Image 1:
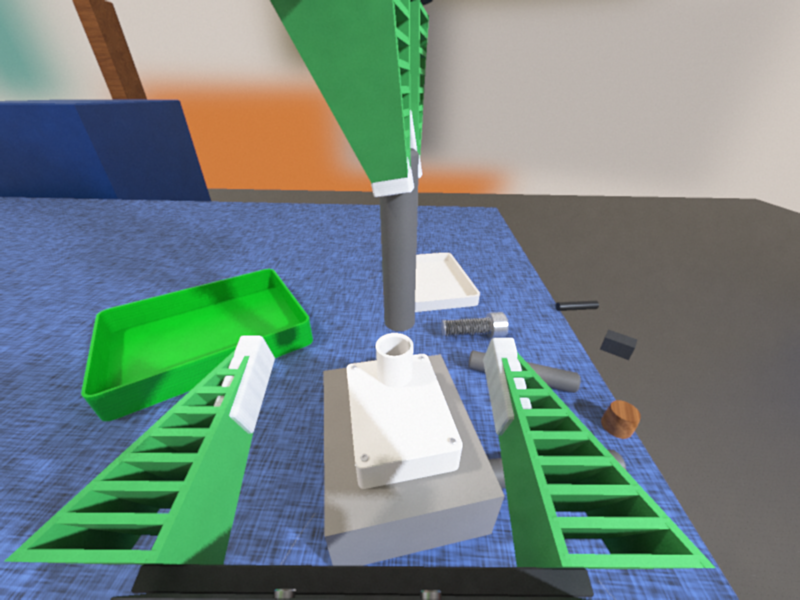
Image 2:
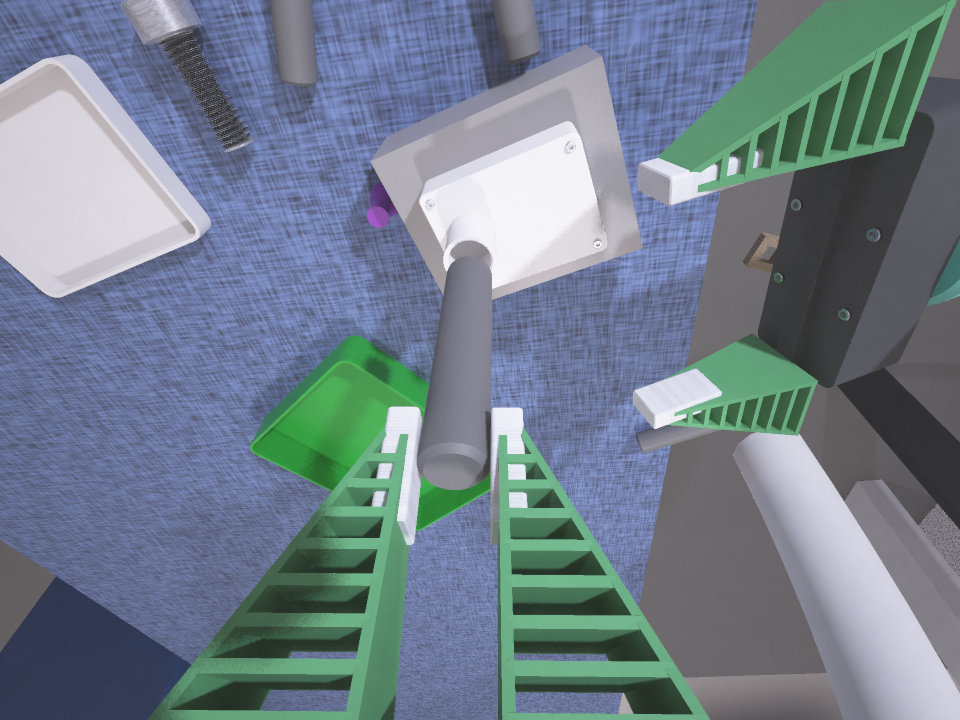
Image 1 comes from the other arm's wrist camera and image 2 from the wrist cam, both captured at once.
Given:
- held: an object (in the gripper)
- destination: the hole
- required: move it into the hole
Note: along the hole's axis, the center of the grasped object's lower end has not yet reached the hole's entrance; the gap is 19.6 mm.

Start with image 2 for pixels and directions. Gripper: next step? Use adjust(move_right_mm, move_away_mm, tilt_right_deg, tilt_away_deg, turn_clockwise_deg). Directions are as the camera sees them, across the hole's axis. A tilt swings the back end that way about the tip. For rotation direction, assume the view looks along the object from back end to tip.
adjust(-0.3, 3.8, 0, -1, 0)
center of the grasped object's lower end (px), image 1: [399, 324]
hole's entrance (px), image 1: [394, 345]
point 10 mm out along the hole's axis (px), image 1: [394, 334]
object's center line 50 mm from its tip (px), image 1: [399, 255]
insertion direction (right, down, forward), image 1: [0.00, 0.84, 0.54]
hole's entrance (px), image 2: [469, 261]
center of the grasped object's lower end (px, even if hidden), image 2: [469, 274]
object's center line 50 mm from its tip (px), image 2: [463, 342]
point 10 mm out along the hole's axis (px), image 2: [469, 271]
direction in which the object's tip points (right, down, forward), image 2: [0.01, -0.64, 0.77]
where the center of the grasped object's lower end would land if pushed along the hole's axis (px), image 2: [471, 254]
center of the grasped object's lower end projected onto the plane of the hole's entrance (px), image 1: [399, 346]
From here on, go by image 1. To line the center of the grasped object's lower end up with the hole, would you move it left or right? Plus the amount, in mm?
left, 3.6 mm
